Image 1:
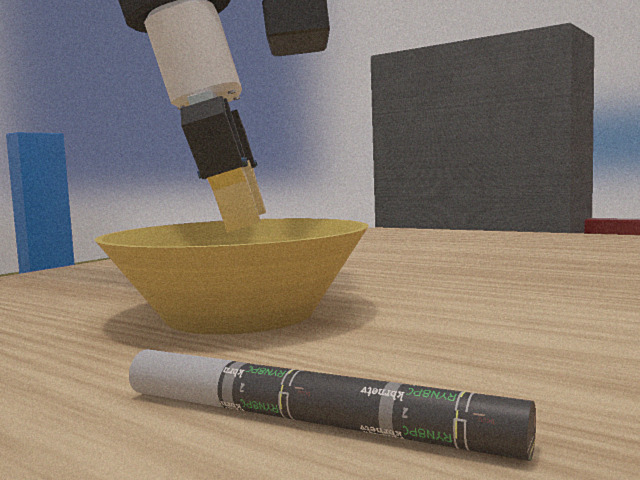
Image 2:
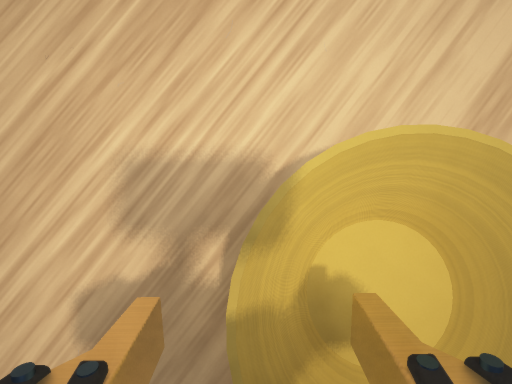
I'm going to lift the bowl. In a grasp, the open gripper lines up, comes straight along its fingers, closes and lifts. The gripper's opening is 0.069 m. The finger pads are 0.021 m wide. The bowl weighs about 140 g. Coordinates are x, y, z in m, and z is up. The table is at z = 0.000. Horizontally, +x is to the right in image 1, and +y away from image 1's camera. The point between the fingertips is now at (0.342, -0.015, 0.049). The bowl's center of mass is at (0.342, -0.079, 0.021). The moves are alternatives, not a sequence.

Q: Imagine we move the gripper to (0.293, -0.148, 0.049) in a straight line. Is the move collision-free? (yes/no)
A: no

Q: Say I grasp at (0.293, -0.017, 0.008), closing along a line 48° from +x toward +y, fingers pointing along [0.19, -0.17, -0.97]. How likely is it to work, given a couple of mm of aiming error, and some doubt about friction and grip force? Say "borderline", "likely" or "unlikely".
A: unlikely

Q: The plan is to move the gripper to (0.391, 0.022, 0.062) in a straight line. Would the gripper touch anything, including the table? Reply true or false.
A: false

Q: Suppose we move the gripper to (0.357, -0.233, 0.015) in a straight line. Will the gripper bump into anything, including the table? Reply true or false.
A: true
